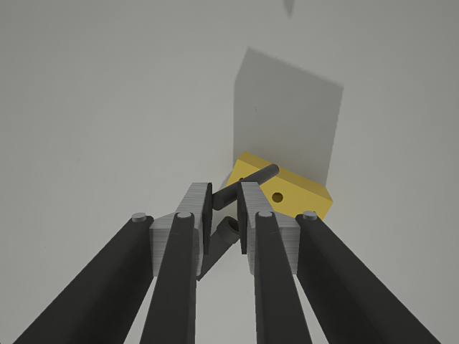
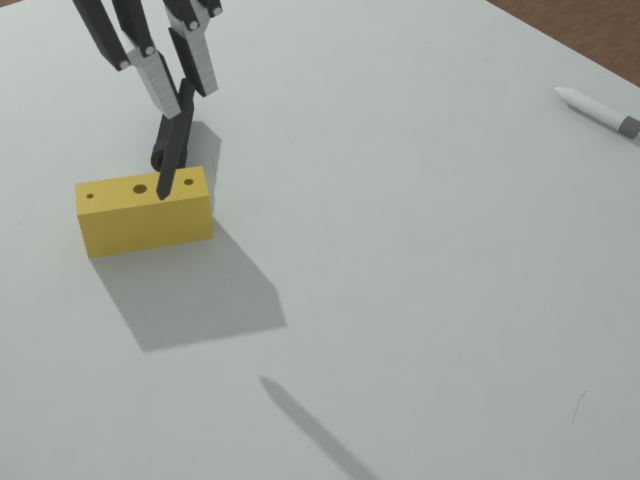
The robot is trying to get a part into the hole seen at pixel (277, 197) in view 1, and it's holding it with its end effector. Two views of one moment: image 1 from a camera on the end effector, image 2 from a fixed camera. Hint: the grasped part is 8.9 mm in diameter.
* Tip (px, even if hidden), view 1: (276, 168)
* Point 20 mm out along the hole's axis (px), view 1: (277, 206)
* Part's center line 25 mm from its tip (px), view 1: (262, 175)
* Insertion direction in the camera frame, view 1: [0.20, -0.26, 0.94]
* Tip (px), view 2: (161, 199)
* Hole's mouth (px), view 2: (140, 188)
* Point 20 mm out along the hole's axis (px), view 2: (135, 165)
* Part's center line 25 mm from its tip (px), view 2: (169, 165)
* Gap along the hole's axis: 10.8 mm
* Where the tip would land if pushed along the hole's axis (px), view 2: (163, 211)
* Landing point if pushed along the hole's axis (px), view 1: (276, 165)
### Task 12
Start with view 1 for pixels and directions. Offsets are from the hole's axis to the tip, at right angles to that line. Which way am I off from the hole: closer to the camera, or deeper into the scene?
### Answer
Closer to the camera.
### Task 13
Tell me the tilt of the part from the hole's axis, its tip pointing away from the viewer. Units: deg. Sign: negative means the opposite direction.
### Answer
-1
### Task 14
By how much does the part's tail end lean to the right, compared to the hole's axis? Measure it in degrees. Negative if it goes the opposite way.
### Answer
-20
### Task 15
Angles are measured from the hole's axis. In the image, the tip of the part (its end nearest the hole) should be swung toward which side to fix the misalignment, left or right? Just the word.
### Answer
left
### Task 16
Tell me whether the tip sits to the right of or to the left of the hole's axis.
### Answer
Left
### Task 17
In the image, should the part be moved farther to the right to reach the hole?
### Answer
Yes
